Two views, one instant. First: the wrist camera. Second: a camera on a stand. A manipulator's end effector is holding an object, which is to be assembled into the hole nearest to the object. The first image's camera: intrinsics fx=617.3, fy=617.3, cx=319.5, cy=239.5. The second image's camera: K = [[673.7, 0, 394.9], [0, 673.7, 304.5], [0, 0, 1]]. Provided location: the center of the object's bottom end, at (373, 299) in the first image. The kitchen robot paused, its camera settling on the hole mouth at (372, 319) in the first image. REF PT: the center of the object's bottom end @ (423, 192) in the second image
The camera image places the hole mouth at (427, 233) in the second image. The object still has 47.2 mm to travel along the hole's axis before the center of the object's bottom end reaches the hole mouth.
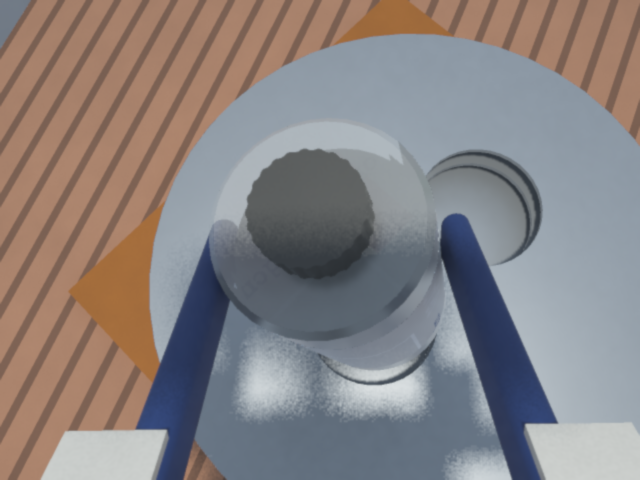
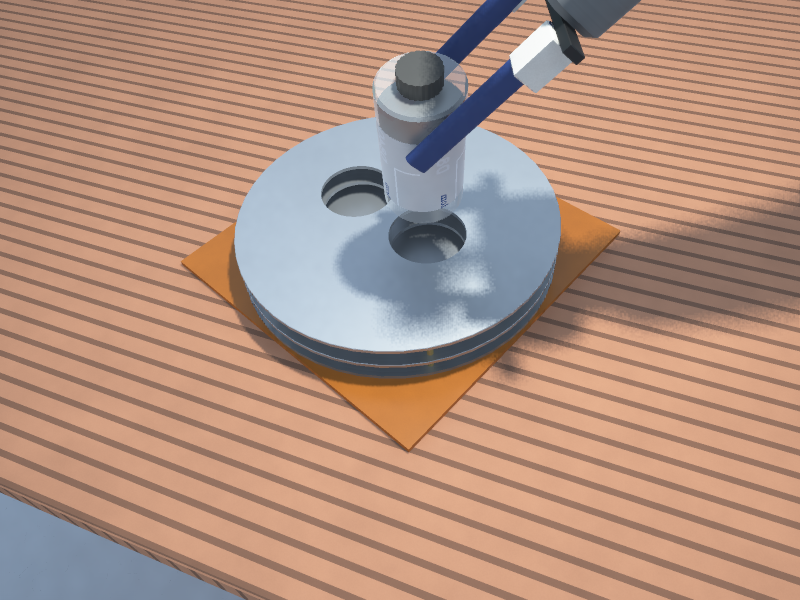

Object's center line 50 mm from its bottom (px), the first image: (354, 273)
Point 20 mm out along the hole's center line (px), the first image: (374, 312)
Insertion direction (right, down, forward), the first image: [0.04, 0.27, 0.96]
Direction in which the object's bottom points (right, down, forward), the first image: [0.21, 0.26, 0.94]
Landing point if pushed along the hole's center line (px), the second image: (425, 235)
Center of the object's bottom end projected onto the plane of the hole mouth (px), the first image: (369, 316)
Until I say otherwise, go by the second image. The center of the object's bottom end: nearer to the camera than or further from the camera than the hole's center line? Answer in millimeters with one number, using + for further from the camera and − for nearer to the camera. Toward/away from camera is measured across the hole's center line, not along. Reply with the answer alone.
-1.5
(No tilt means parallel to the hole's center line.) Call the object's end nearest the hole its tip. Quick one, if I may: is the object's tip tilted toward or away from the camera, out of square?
Away
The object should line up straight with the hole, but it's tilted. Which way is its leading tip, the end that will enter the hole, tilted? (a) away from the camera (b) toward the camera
a
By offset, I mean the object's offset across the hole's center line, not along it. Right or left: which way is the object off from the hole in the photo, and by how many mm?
Left, 1.4 mm
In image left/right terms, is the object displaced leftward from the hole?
Yes
